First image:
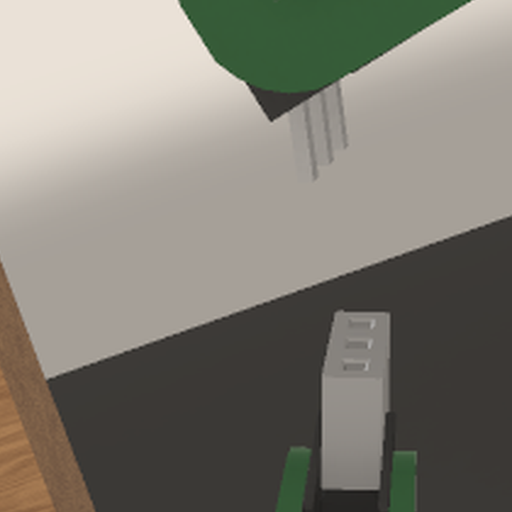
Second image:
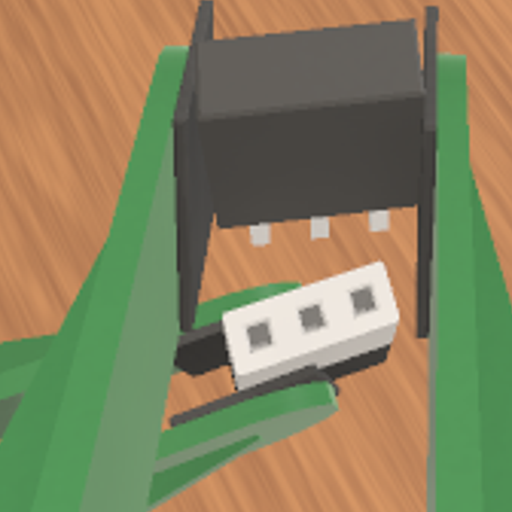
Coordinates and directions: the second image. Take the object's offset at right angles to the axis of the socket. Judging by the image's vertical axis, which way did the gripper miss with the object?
Up
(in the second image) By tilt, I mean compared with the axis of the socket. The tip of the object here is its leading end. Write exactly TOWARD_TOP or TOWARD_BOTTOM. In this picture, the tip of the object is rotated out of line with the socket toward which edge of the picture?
TOWARD_BOTTOM
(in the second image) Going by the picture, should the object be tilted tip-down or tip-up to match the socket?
tip-up
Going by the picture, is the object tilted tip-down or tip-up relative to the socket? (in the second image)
tip-down
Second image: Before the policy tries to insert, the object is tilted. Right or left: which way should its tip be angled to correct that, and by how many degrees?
Left, 3 degrees
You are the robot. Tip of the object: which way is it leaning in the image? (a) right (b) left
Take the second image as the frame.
a
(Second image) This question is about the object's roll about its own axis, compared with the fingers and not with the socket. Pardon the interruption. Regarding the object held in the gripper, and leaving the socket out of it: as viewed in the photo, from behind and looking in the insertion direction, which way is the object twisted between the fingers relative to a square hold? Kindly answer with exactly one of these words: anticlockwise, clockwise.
anticlockwise
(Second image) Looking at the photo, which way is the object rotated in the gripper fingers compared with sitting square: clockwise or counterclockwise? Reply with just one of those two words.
counterclockwise
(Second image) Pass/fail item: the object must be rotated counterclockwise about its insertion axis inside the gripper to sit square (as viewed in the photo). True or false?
False
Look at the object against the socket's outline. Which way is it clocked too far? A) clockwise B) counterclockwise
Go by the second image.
A
